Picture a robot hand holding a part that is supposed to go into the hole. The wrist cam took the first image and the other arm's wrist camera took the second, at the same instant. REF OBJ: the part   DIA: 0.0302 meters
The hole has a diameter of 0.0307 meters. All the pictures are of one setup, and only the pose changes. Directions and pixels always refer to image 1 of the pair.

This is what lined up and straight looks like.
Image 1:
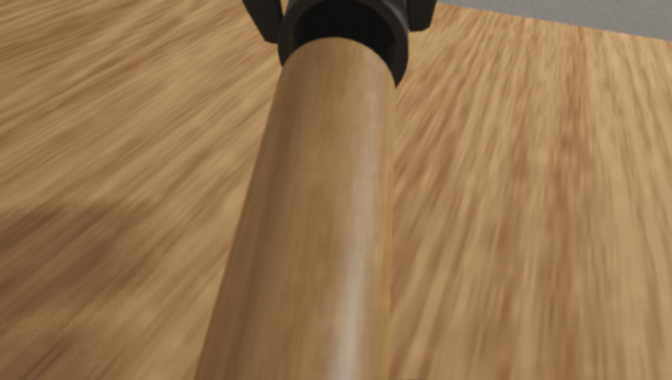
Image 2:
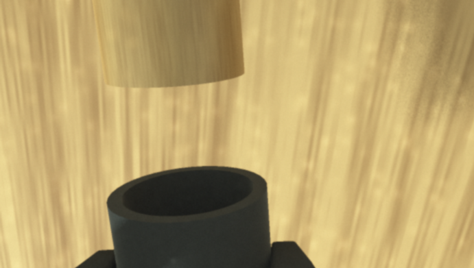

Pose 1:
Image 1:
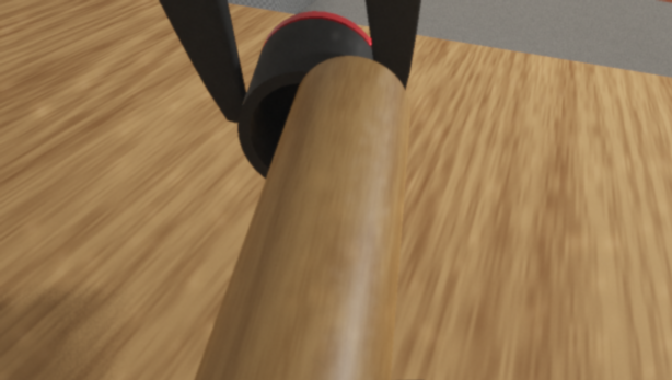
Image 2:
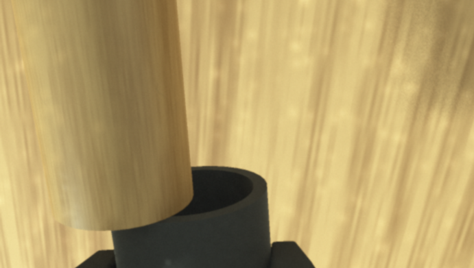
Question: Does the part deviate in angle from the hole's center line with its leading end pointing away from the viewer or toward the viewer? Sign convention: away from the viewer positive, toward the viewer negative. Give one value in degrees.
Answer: 2

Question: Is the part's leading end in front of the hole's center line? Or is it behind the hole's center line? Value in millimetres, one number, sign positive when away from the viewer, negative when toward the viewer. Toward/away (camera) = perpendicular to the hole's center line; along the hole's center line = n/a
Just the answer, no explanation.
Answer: -10.2
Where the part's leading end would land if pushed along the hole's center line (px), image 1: [353, 109]
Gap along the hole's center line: 1.0 mm

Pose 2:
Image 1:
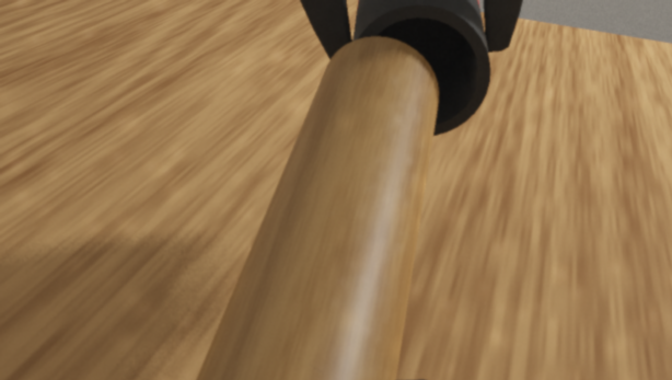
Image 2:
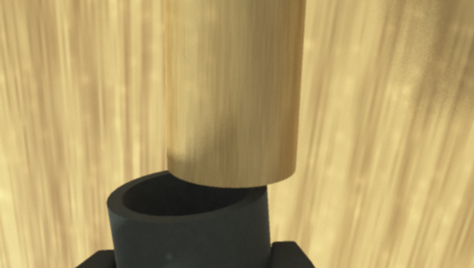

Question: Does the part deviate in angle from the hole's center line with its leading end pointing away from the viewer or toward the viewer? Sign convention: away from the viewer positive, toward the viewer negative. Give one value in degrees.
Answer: 0

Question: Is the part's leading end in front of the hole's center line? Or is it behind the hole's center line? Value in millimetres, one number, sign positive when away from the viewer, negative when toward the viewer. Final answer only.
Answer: 3.0
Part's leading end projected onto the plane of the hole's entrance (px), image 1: [381, 83]
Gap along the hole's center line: 5.2 mm

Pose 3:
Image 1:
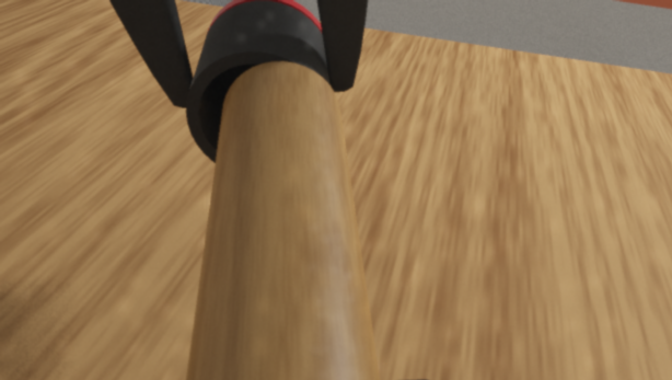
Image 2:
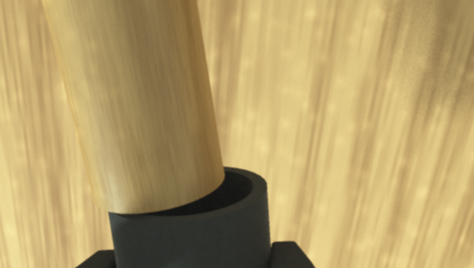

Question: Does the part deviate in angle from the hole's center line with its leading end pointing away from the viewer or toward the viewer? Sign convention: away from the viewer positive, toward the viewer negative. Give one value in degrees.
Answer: 4

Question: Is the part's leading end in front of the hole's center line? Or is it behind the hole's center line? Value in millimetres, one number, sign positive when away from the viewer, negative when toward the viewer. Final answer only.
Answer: -2.6
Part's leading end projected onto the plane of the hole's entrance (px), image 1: [283, 113]
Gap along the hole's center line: 2.0 mm

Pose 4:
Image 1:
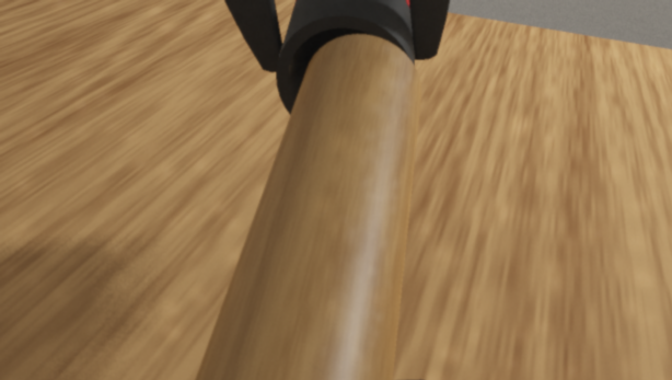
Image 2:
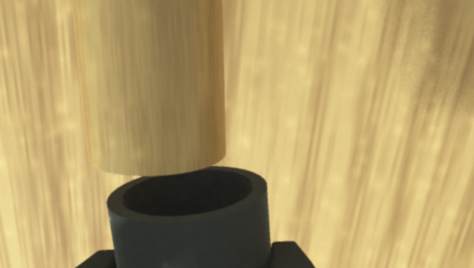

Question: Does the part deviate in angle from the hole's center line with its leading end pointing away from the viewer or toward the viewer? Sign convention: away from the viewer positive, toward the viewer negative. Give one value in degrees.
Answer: -1

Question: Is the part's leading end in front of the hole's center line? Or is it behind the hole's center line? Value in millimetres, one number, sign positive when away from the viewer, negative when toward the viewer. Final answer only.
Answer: -3.4
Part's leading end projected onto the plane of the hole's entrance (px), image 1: [364, 73]
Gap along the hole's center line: 9.8 mm

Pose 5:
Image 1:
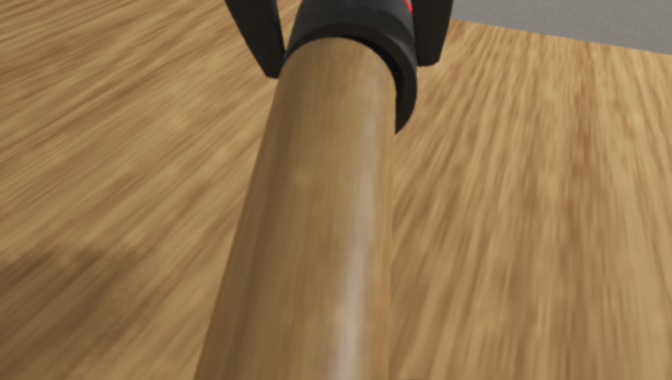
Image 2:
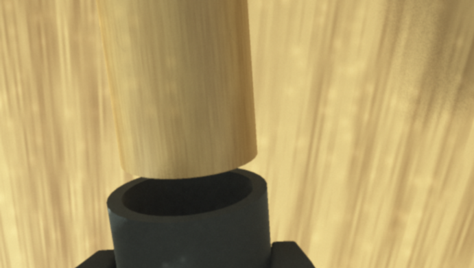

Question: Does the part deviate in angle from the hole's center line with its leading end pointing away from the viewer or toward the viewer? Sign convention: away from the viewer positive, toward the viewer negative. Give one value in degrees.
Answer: 0

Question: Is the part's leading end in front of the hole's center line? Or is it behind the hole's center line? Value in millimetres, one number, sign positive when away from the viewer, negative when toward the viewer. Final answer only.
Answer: -2.9
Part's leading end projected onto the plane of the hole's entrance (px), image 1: [339, 77]
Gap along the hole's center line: 9.4 mm
